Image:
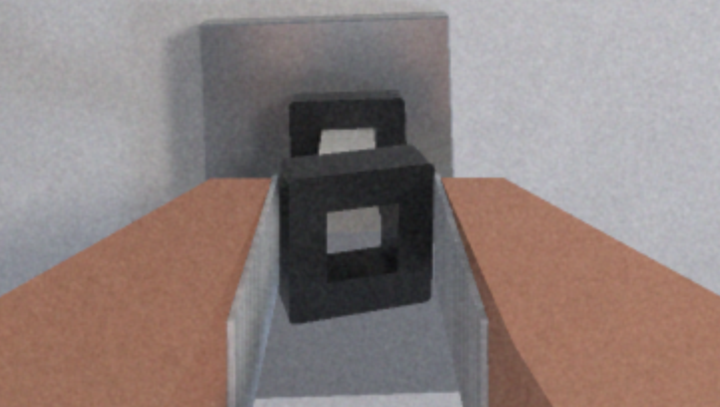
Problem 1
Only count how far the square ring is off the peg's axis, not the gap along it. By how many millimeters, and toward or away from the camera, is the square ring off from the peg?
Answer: 1 mm away from the camera.
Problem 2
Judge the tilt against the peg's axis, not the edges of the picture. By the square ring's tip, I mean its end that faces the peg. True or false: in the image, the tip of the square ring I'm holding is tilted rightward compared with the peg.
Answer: False
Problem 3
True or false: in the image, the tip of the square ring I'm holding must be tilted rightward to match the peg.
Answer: True
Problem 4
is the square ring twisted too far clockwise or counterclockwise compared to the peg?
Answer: clockwise
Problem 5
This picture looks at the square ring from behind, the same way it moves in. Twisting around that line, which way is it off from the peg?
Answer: Clockwise.
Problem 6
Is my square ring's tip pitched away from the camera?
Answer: No.
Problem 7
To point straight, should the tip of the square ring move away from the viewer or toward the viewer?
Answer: away
